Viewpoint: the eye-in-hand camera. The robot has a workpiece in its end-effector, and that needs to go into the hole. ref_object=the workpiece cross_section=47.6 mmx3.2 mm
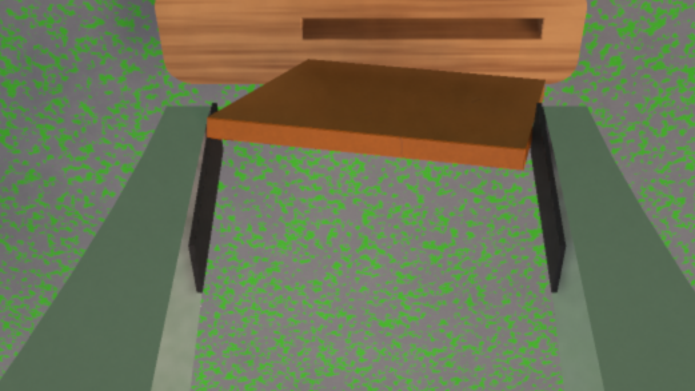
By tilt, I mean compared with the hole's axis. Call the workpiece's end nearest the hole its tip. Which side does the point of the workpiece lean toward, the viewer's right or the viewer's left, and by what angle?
The viewer's right, 9.4°
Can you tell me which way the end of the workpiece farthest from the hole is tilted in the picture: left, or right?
Left
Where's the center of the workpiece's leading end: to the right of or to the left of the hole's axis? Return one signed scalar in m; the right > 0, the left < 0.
-0.0001
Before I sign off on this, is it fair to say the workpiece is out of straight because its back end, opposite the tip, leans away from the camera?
No
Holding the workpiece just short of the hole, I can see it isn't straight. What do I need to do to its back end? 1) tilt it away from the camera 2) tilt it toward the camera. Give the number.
1
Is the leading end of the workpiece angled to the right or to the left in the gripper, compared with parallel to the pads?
Right
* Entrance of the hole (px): (422, 29)
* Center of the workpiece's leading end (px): (424, 76)
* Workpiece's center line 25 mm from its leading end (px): (402, 100)
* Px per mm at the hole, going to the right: 4.8
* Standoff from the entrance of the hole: 0.0149 m
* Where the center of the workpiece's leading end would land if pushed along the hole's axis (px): (421, 30)
